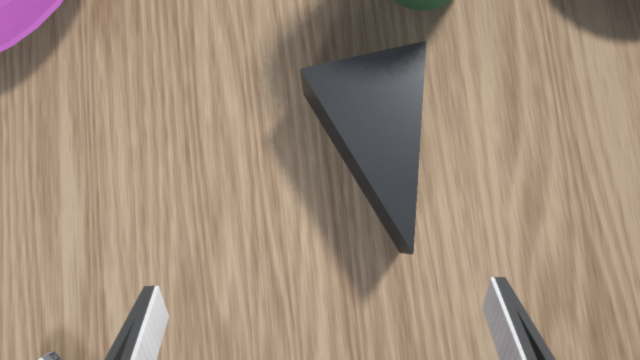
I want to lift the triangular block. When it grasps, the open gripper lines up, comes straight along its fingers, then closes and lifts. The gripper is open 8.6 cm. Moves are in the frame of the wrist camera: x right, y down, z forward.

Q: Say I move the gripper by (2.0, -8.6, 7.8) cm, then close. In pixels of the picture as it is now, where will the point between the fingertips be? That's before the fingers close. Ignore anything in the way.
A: (370, 53)

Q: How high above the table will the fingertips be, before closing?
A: 5.1 cm

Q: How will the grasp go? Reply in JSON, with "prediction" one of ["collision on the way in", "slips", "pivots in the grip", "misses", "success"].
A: {"prediction": "misses"}

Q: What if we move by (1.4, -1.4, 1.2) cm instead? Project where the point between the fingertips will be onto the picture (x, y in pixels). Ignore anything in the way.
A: (373, 239)

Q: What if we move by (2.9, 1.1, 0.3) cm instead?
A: (431, 335)

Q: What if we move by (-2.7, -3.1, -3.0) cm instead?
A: (195, 181)

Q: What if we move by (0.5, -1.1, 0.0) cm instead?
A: (344, 254)

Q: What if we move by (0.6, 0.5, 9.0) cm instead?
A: (336, 259)

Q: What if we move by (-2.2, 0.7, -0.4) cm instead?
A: (241, 328)

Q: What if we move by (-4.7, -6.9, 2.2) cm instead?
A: (175, 60)

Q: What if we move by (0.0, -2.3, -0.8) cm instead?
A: (325, 211)
